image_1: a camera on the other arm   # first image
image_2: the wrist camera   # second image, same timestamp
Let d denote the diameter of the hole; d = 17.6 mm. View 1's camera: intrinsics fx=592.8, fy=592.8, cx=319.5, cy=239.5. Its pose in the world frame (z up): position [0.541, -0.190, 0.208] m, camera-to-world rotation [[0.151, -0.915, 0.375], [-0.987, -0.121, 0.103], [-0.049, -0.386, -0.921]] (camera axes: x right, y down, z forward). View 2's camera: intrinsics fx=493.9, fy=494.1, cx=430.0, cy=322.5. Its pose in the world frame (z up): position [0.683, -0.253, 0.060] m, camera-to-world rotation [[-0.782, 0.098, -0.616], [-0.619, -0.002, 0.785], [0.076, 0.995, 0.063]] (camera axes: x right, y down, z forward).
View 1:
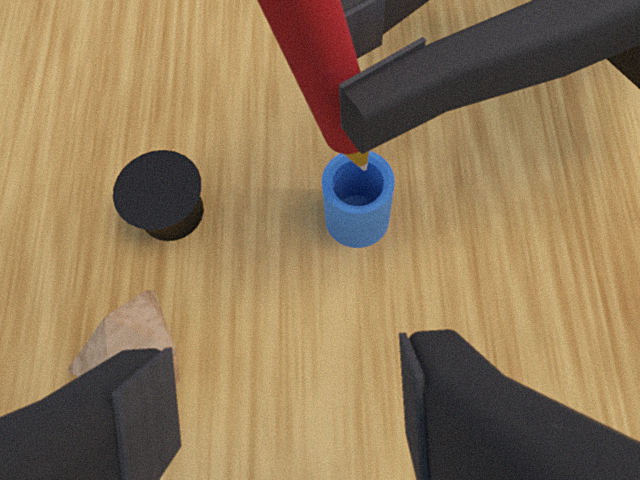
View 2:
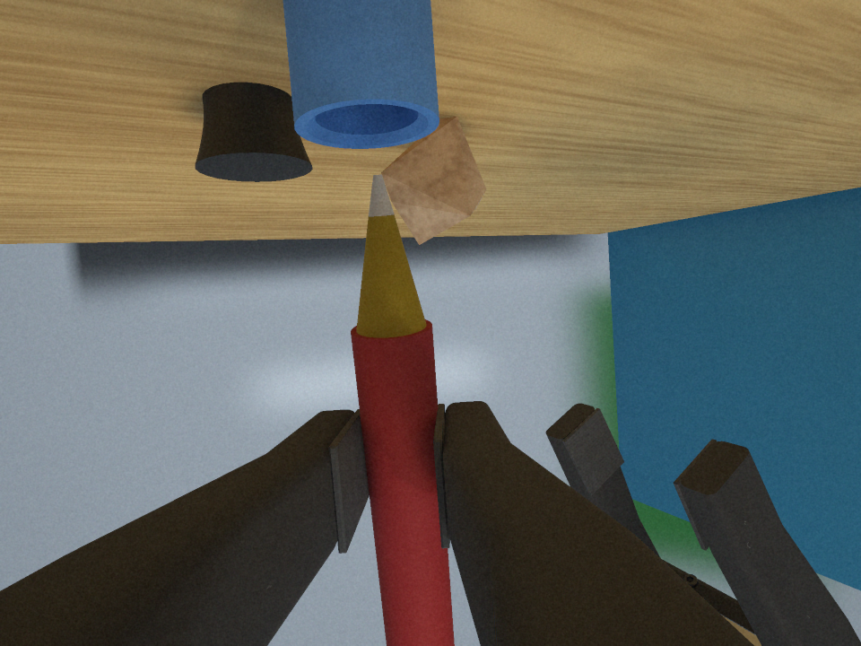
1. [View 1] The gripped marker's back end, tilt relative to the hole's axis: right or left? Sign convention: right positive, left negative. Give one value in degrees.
-10
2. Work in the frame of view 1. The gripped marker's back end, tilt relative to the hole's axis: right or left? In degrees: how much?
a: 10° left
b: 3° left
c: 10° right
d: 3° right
a
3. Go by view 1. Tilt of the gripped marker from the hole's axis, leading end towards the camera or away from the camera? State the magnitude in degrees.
6° away
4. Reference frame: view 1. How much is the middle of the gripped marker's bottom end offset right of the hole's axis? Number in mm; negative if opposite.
+2.0
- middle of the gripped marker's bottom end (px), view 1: (364, 168)
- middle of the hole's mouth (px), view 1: (358, 180)
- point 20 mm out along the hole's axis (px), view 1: (358, 149)
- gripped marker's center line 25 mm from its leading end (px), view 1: (350, 133)
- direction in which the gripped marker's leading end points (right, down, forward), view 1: [0.22, 0.29, 0.93]
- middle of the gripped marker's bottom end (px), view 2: (377, 174)
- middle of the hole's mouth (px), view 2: (368, 127)
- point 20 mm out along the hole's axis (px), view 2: (377, 244)
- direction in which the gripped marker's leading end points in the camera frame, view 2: [-0.07, -0.96, -0.26]
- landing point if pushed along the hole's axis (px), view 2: (373, 123)
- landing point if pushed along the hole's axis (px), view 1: (363, 180)
